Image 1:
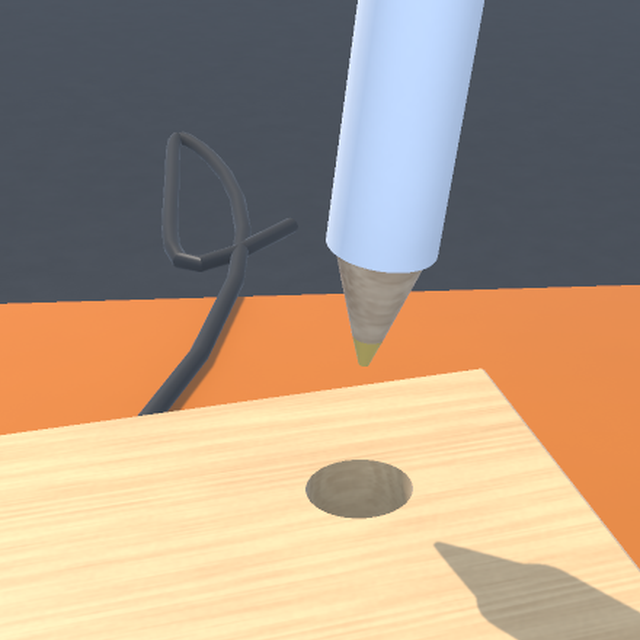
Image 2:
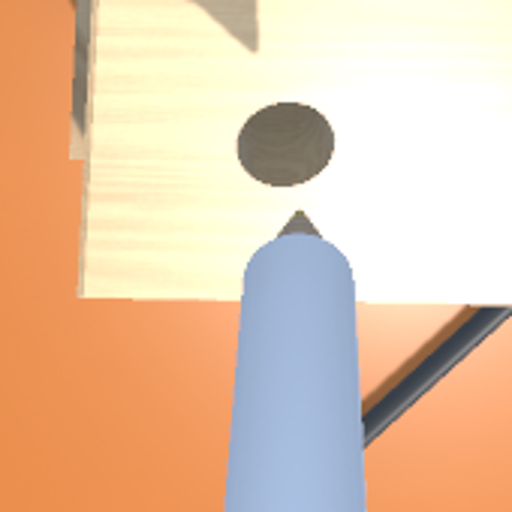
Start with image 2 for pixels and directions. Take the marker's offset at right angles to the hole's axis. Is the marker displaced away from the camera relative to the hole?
No

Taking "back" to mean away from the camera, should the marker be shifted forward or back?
back

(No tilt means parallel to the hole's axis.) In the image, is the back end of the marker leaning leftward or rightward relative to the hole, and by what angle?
Leftward, 5°

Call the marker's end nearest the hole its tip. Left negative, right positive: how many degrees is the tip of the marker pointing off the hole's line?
5°

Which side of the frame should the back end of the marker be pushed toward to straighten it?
Right

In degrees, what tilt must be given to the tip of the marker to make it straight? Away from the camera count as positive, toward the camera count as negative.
-6°
